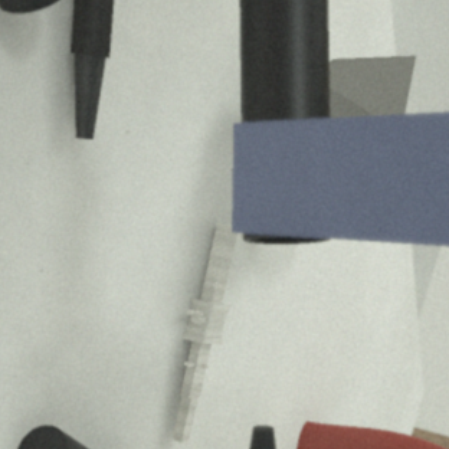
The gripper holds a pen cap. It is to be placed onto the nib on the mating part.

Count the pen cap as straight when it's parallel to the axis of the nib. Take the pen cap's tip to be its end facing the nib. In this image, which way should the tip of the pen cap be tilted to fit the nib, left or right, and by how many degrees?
Left, 3 degrees
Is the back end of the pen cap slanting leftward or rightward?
It slants leftward.
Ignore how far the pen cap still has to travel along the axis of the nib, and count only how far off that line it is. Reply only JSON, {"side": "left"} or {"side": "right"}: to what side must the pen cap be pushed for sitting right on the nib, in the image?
{"side": "left"}
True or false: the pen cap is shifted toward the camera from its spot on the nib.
False
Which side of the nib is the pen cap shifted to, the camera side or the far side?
The far side, 4.4 mm.
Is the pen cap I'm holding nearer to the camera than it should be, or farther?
It's farther than it should be.
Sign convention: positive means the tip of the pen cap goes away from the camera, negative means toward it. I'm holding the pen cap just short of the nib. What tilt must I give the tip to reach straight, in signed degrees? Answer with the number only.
9
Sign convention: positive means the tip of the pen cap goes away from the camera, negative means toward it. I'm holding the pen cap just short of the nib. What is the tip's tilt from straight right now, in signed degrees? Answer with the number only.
-9
